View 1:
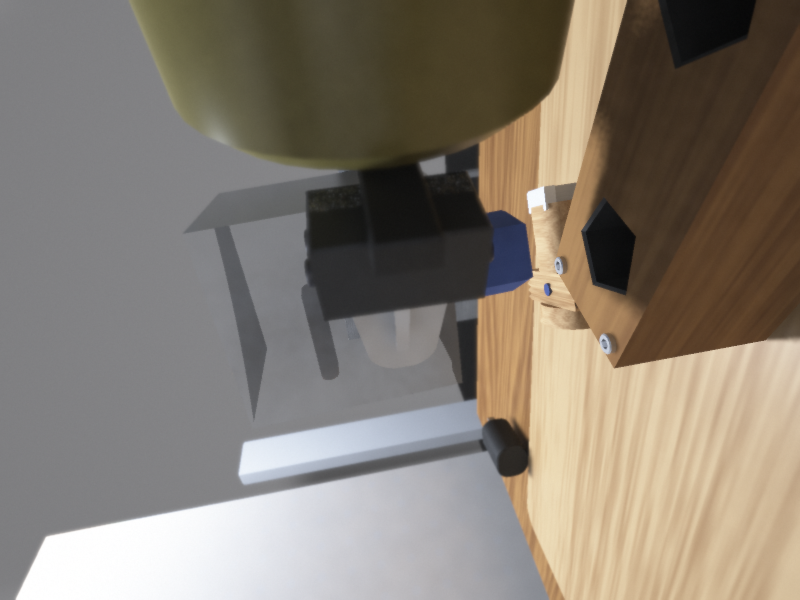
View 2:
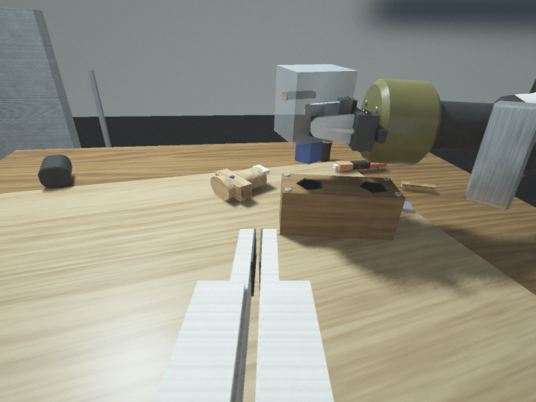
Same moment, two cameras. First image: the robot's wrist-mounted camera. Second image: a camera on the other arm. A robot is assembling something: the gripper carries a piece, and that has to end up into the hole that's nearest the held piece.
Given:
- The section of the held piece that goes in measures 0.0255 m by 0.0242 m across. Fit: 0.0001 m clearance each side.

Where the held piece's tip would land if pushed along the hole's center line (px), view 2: [304, 179]
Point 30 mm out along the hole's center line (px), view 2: [313, 155]
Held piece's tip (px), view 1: [516, 250]
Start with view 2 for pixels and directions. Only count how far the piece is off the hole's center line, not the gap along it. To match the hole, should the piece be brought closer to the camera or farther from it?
Closer
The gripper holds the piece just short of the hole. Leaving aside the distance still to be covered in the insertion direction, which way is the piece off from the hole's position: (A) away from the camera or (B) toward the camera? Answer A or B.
A
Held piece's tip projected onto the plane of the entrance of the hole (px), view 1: [585, 239]
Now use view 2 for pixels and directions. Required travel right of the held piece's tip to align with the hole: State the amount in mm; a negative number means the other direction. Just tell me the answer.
6.4
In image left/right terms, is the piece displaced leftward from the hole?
Yes
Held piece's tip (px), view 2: [306, 159]
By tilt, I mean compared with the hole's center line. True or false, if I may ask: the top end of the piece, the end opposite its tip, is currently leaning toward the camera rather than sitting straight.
True
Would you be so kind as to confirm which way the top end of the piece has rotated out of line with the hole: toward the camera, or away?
Toward
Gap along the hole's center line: 22.1 mm
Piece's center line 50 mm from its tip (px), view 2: [311, 108]
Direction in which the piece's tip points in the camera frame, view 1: [0.98, -0.19, 0.09]
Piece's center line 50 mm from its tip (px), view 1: [353, 281]
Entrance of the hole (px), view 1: [606, 249]
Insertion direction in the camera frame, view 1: [0.98, -0.16, 0.08]
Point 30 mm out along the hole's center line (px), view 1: [504, 266]
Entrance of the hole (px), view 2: [310, 183]
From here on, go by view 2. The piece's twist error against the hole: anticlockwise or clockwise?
The twist error is anticlockwise.
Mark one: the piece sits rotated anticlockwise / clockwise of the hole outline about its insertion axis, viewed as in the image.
anticlockwise
